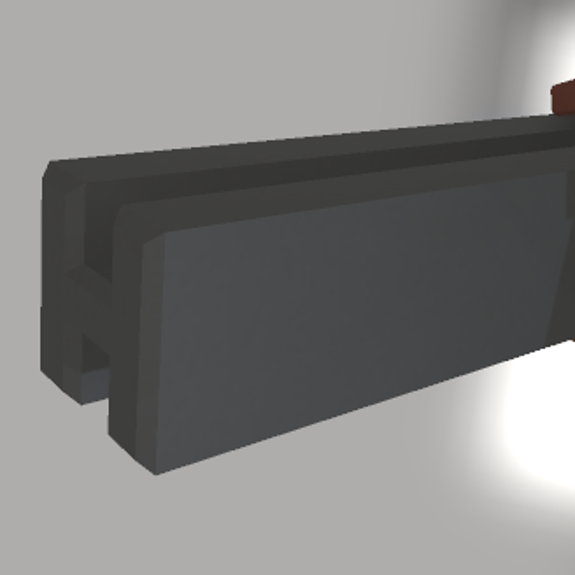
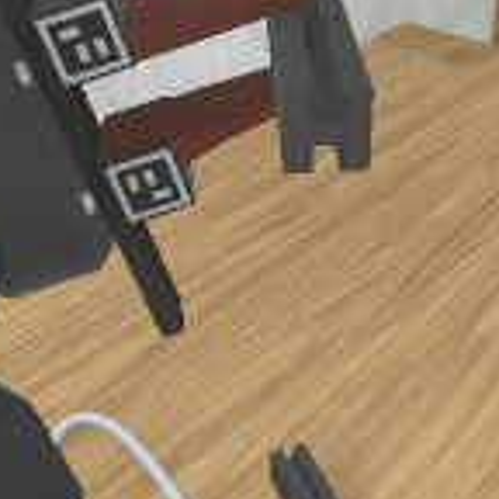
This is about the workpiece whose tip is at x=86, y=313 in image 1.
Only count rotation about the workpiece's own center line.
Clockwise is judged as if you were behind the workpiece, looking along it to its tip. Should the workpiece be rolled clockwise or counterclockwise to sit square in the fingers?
Clockwise
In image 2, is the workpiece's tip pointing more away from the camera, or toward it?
Toward
